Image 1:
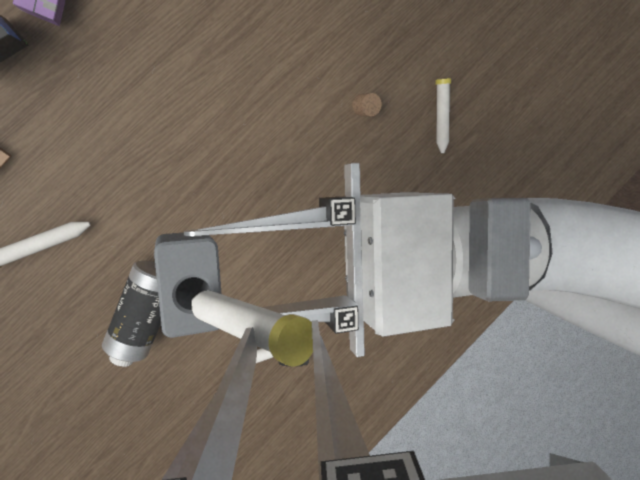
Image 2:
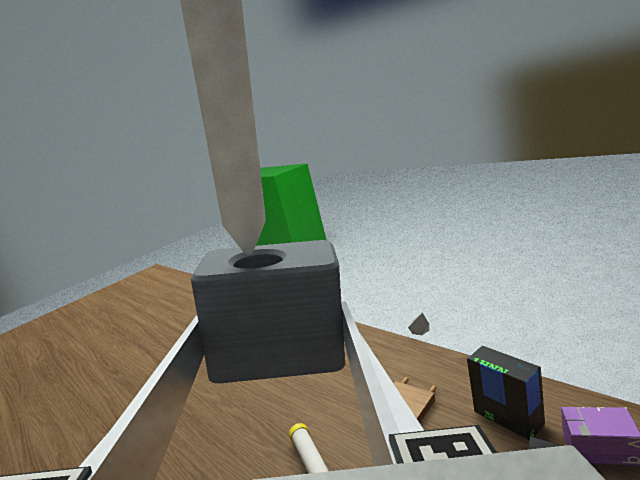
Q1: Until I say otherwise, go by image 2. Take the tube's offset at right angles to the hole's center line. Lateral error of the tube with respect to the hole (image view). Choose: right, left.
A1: Left
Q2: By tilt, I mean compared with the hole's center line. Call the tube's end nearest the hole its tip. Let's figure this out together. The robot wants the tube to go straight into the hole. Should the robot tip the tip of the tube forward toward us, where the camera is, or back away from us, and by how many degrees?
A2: Forward toward us, 20 degrees.
